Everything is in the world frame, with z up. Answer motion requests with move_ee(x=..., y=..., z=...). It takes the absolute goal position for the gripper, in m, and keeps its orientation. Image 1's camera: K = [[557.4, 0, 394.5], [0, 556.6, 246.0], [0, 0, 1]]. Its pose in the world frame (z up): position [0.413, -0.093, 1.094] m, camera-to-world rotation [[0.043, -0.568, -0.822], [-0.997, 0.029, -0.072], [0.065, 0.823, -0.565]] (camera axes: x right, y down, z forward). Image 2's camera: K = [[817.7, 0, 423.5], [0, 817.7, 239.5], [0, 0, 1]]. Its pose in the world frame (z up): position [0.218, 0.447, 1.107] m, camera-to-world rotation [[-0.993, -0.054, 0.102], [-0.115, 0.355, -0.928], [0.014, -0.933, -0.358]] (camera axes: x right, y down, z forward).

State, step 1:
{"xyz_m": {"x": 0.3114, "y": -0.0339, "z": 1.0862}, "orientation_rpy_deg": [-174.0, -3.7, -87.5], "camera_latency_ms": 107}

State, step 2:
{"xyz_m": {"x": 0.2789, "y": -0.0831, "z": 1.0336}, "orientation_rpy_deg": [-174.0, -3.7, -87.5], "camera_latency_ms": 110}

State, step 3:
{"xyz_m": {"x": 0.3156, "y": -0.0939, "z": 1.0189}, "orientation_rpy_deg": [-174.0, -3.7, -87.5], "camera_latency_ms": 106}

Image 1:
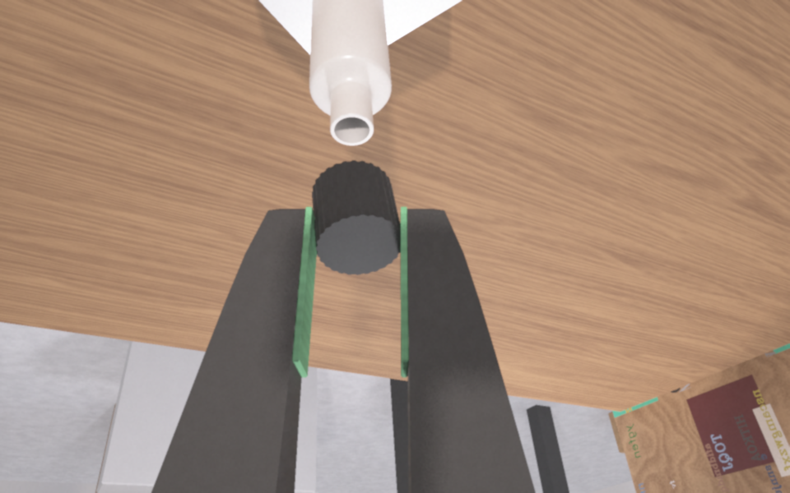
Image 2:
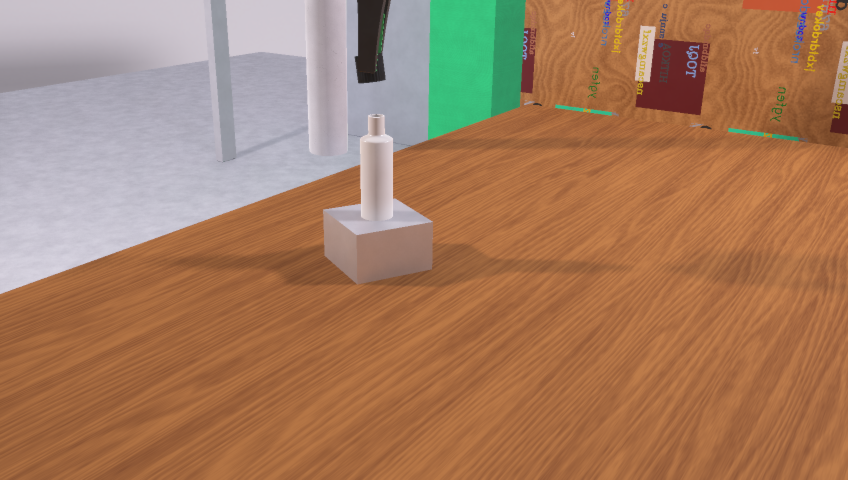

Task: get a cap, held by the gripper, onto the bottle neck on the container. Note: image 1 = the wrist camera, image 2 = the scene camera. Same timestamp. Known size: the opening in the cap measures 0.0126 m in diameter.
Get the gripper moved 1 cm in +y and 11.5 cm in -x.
move_ee(x=0.2006, y=-0.0839, z=1.0189)
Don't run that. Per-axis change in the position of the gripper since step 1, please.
{"x": 0.0042, "y": -0.0600, "z": -0.0673}
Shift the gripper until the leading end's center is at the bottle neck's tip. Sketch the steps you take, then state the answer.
Now at {"x": 0.3156, "y": -0.0939, "z": 1.0189}
Move by {"x": -0.0027, "y": -0.0004, "z": -0.0231}
x: 0.3156 - 0.0027 = 0.3129
y: -0.0939 - 0.0004 = -0.0943
z: 1.0189 - 0.0231 = 0.9958
Final answer: move_ee(x=0.3129, y=-0.0943, z=0.9958)
